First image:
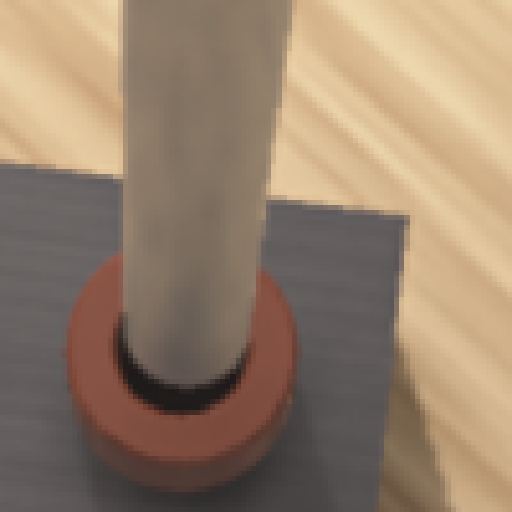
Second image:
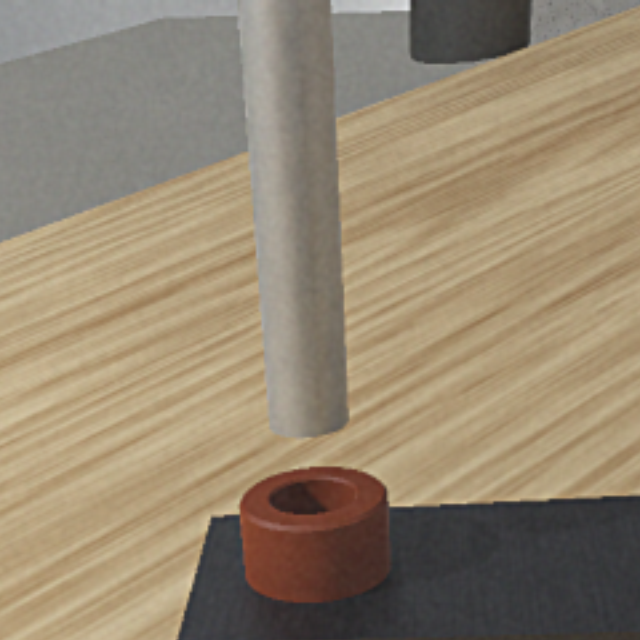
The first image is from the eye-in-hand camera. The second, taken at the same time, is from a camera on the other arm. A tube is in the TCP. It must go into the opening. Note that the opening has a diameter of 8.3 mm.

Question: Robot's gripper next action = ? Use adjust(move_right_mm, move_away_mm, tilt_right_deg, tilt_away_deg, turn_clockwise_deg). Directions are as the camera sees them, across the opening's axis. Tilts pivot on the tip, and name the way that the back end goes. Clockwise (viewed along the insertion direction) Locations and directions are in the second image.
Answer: adjust(-0.1, -0.2, 0, 0, 0)
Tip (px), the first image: (187, 323)
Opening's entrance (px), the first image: (181, 348)
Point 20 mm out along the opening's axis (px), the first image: (185, 271)
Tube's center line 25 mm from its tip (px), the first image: (193, 220)
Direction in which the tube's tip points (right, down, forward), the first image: [-0.01, 0.38, 0.92]
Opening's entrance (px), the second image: (312, 495)
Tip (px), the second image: (309, 422)
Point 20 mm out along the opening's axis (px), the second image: (299, 291)
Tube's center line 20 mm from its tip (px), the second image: (296, 206)
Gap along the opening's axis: 7 mm
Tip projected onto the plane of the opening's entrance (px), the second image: (313, 493)
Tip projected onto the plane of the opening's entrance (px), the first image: (185, 350)
